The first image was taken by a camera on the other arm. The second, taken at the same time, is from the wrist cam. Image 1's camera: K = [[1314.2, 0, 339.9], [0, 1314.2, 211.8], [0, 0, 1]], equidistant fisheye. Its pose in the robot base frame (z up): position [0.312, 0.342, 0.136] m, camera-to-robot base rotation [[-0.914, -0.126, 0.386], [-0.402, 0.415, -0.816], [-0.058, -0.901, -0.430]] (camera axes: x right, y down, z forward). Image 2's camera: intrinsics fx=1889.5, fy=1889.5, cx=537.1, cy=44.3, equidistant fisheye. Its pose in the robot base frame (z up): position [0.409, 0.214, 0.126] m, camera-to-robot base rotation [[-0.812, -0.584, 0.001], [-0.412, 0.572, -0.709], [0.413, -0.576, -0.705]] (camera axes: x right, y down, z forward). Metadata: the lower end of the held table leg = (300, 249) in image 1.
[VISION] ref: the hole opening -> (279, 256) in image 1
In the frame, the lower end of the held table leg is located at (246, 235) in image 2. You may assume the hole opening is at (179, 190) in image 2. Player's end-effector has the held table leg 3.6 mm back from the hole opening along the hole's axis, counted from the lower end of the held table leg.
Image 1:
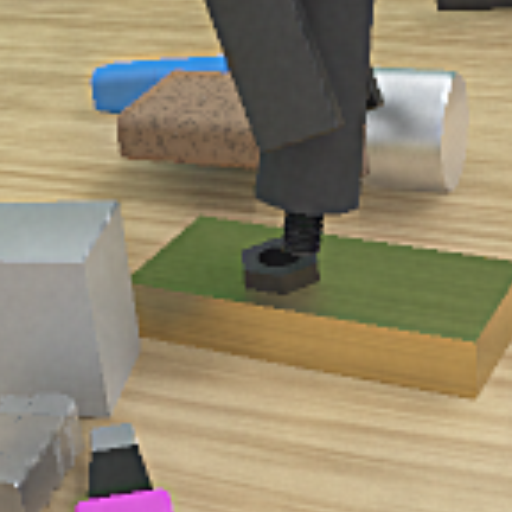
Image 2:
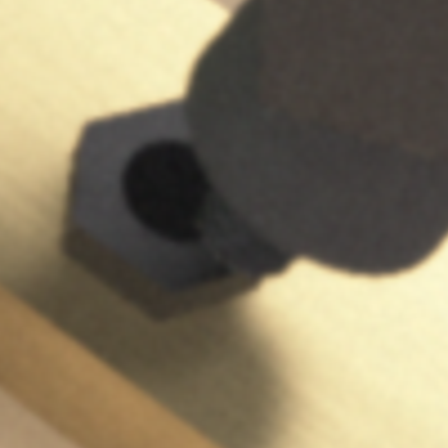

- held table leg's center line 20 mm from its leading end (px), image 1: (312, 151)
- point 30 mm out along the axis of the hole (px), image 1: (267, 116)
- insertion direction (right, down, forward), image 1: [0.06, 0.90, 0.43]
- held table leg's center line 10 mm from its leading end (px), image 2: (318, 151)
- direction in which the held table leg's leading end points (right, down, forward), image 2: [-0.57, 0.61, 0.55]
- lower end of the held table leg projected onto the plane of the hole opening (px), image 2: (231, 260)
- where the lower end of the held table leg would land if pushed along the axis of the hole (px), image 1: (301, 265)
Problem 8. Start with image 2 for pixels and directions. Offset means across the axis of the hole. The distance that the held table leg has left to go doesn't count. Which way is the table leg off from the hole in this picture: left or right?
right
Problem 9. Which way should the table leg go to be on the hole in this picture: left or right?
left
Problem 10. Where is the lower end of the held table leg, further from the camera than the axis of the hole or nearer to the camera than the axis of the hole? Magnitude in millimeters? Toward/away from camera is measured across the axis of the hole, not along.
3 mm nearer
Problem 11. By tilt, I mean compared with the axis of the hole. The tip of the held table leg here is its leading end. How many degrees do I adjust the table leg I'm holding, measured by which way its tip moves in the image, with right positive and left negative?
8°
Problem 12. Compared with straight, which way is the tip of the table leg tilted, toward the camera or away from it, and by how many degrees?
Toward the camera, 10°
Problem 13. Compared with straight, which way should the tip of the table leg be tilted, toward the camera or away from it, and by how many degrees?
Away from the camera, 10°
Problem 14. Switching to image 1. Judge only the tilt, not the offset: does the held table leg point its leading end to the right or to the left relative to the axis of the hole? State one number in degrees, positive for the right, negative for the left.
-11
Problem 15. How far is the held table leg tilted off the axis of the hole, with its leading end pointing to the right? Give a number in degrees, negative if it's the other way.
-11
